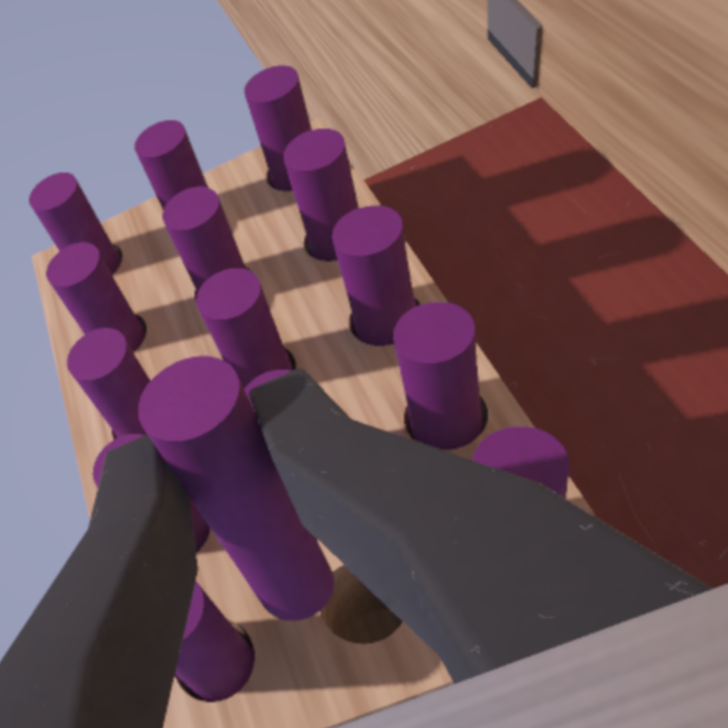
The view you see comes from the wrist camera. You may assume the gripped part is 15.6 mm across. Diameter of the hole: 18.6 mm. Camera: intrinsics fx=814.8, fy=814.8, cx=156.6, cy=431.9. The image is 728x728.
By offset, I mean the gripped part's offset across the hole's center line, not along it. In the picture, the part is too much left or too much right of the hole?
Too much left
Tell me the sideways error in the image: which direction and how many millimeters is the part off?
Left, 10.8 mm
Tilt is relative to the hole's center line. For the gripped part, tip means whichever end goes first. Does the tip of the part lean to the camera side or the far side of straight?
It leans to the camera side, by 4°.
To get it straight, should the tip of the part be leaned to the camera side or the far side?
Lean it 4° to the far side.
